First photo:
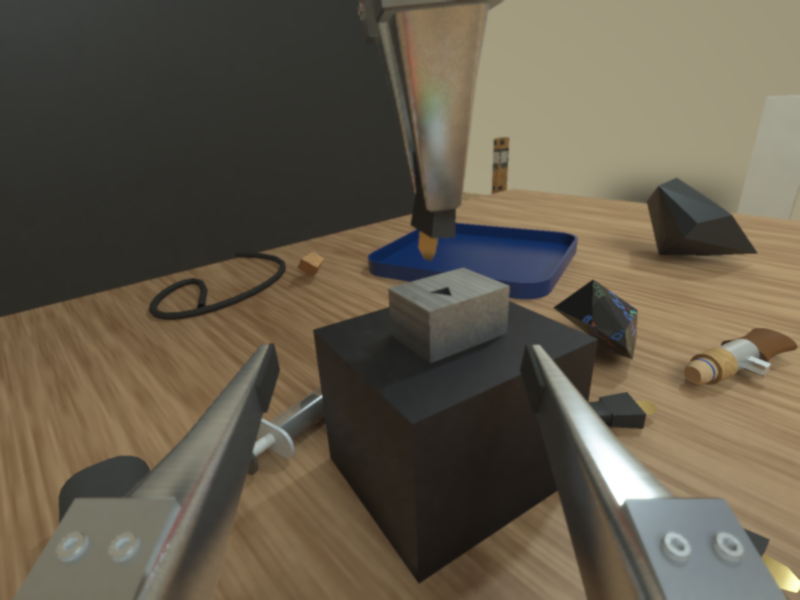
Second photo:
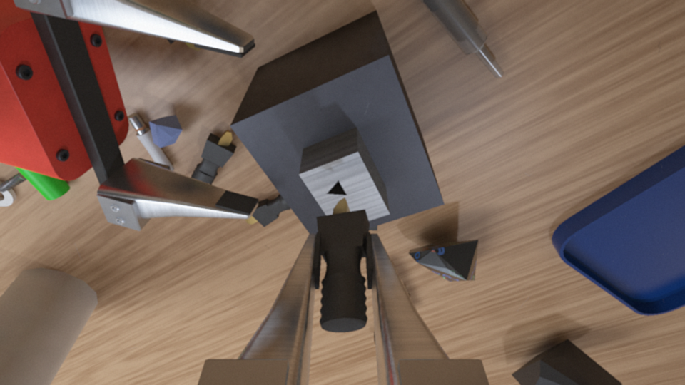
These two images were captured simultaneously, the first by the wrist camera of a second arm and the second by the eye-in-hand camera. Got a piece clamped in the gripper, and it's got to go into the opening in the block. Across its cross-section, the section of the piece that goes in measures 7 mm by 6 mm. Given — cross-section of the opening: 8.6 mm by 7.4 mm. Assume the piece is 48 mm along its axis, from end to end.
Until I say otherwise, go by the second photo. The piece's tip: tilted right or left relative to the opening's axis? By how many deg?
0°

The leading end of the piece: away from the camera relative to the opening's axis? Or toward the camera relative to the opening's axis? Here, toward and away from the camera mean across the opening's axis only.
Toward

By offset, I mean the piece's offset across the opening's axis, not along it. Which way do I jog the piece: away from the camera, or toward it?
away

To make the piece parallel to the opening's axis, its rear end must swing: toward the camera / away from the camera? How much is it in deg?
Toward, 6°
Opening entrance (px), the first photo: (443, 291)
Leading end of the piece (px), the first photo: (429, 259)
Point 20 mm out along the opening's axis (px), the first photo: (442, 235)
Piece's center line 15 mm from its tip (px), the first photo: (433, 215)
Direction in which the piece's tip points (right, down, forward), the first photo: [-0.06, 0.92, 0.38]
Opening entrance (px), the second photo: (337, 189)
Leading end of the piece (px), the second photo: (343, 200)
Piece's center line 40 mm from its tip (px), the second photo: (343, 298)
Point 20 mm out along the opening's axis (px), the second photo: (336, 224)
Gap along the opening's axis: 11.1 mm
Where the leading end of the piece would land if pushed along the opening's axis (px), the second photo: (343, 181)
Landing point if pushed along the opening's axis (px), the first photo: (429, 290)
